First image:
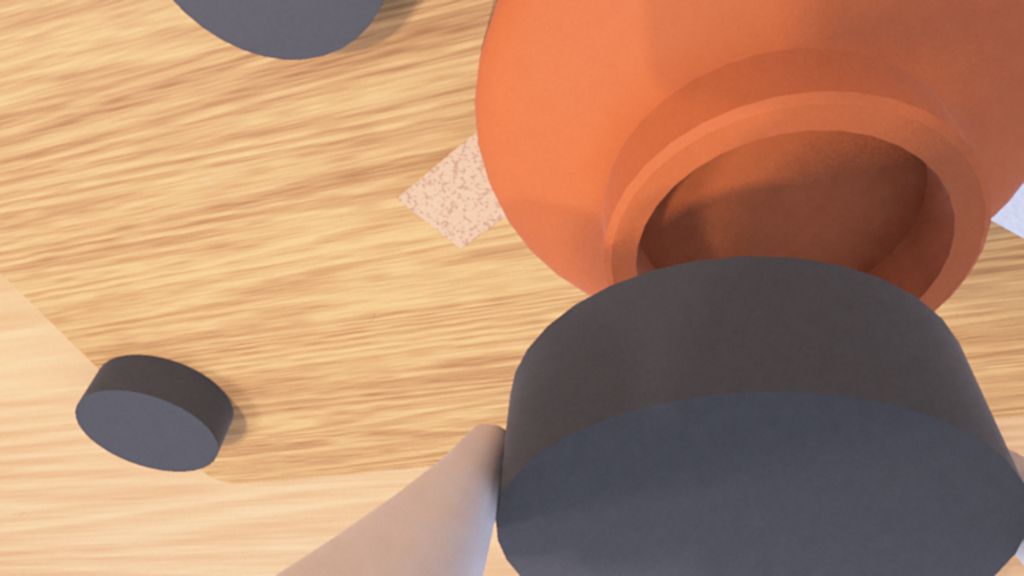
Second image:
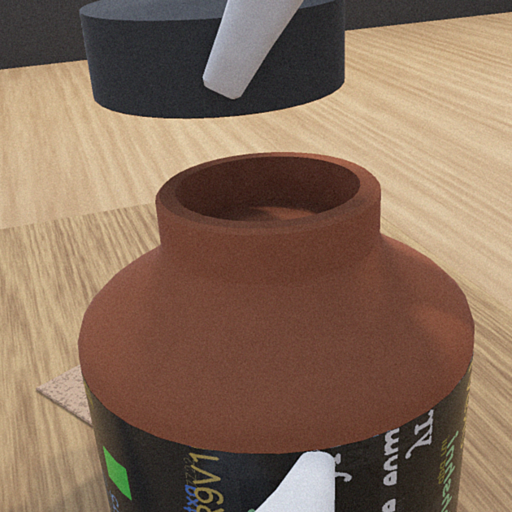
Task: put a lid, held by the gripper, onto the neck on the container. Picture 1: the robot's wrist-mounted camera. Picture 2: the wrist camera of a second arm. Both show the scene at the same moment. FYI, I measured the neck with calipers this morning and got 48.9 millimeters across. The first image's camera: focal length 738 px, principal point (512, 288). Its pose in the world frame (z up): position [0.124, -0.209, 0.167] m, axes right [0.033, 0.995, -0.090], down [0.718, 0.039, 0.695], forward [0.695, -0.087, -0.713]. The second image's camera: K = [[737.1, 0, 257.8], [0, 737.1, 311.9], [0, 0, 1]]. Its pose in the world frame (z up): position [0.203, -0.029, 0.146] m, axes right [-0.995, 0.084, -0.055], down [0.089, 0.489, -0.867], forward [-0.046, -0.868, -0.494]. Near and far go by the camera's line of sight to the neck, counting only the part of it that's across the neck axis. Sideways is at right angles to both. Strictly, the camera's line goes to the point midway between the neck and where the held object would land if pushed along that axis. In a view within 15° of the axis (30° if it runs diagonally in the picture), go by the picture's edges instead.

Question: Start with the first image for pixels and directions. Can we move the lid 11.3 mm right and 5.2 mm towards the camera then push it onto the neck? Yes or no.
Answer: Yes. It's already straight, so go ahead.
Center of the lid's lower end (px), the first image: (725, 416)
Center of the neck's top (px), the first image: (787, 259)
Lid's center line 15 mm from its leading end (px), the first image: (741, 528)
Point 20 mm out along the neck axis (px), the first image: (818, 376)
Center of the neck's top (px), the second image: (267, 185)
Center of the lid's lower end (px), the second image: (219, 85)
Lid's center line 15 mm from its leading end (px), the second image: (213, 10)
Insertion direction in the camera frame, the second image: [0.06, 0.87, 0.49]
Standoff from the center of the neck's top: 19.9 mm
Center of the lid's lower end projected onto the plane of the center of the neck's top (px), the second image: (226, 174)
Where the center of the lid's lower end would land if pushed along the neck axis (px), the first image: (708, 301)
